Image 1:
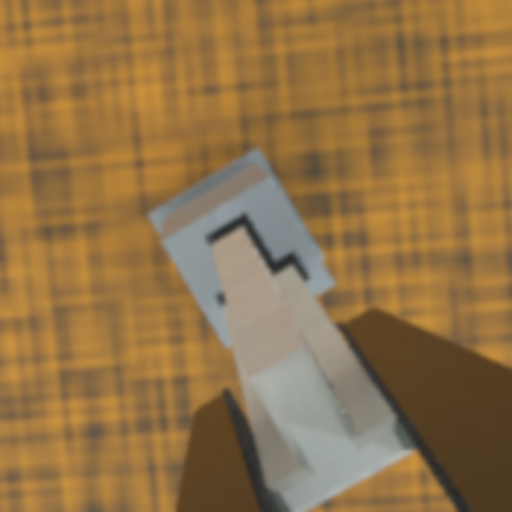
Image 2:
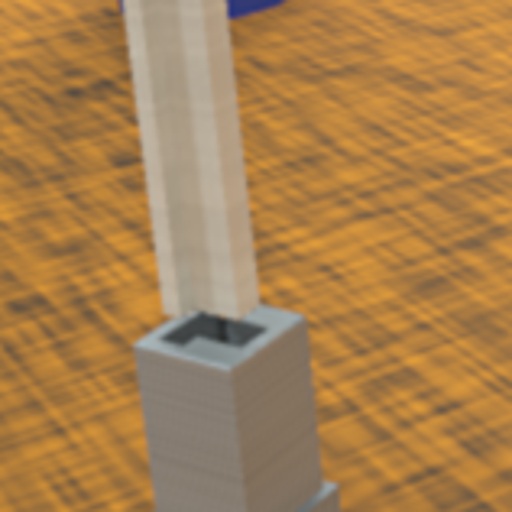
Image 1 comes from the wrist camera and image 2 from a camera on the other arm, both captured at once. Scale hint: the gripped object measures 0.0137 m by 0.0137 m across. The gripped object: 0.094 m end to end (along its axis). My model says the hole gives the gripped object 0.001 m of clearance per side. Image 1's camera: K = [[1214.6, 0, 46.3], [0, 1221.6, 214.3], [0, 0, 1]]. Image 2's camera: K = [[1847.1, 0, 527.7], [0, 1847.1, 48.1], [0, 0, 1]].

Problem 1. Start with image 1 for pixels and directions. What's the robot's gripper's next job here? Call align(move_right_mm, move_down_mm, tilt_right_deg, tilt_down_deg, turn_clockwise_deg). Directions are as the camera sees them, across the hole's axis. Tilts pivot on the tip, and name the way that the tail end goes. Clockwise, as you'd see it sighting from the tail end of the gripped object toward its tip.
align(0.4, -0.6, 0, 0, 0)
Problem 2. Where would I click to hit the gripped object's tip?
[247, 269]
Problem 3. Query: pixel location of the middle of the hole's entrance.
[248, 263]
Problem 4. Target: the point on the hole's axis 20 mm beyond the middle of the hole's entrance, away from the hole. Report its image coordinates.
[256, 281]
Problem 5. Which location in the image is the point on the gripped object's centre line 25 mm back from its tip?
[258, 295]
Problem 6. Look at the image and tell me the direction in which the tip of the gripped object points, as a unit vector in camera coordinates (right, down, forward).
[0.10, -0.11, 0.99]
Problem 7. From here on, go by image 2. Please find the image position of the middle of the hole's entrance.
[220, 328]
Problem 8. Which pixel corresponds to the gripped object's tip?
[219, 309]
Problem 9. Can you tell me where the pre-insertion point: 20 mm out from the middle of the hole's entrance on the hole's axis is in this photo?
[208, 226]
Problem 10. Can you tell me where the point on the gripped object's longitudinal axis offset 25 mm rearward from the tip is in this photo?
[203, 180]
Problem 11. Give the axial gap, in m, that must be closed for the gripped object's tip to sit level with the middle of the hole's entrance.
0.0034 m
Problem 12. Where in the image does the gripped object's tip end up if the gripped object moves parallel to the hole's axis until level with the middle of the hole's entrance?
[221, 326]
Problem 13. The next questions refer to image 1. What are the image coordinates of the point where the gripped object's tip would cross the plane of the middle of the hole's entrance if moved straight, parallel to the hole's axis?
[246, 266]
